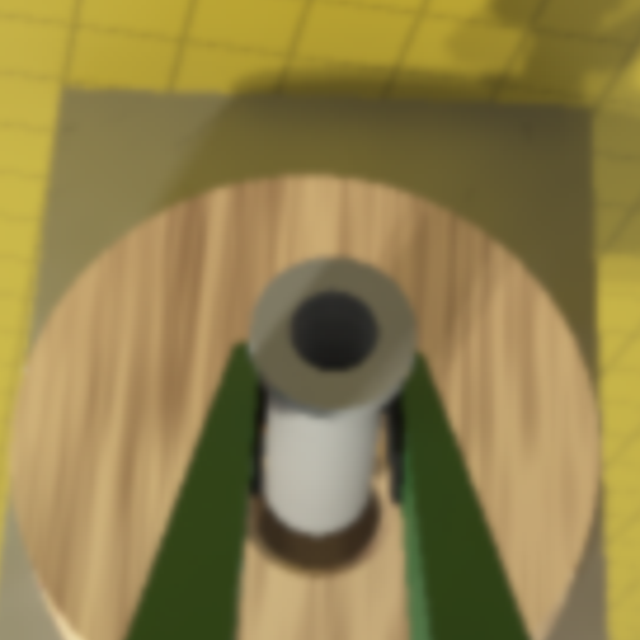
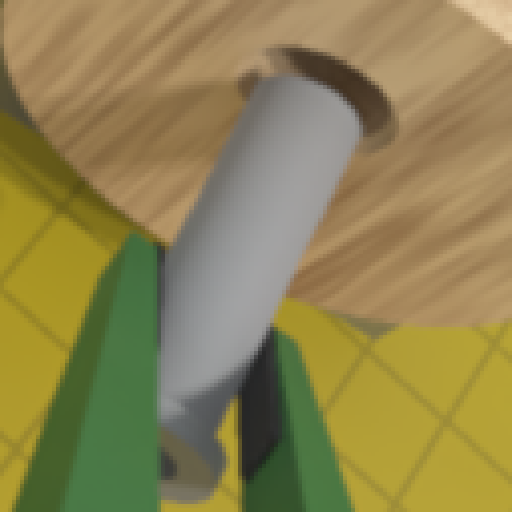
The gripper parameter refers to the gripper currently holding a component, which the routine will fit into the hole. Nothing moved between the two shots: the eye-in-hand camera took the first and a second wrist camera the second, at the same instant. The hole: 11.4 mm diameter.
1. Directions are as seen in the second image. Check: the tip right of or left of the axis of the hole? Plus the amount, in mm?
0.4 mm left
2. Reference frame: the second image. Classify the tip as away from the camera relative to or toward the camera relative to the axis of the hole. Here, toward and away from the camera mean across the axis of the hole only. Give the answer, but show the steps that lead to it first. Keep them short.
The second image: tip at (306, 113), hole at (316, 102)
The first image: tip at (317, 482), hole at (317, 501)
Let g be the gap along the axis, d the offset away from the second image's camera, and s the offset to the right in the second image
s ≈ -0.4 mm
In the second image it looks 1.1 mm out along the axis: 0.84 g + 0.54 d = 1.1
In the first image it looks 1.6 mm out along the axis: 0.34 g + 0.92 d - 0.19 s = 1.6
Solving: g = 0.3 mm, d = 1.5 mm
So: away
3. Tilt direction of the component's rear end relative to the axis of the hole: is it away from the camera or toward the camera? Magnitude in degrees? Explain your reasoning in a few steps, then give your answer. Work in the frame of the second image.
If it were straight, the component would be seen about 58° from end-on
It's seen about 57° from end-on
Its rear end leans 58 - 57 = 1° toward the camera, so its tip points away from the camera
So: 1° toward
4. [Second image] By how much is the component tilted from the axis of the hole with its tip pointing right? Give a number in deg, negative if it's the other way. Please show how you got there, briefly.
Tip at (306, 113)
20 mm back along its center line: (202, 320)
If it were straight, that would be at (213, 326)
The difference has a component of 12.5 px left
At about 13.81 px/mm, that's 12.5 / 13.81 = 0.9 mm
Its rear end leans asin(0.9 / 20) = 3° that way, so its tip points right
So: 3
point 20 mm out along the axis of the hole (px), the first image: (315, 413)
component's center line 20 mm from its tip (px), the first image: (327, 392)
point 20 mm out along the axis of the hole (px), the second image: (223, 316)
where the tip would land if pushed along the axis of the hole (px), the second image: (308, 109)
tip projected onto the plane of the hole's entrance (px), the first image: (317, 483)
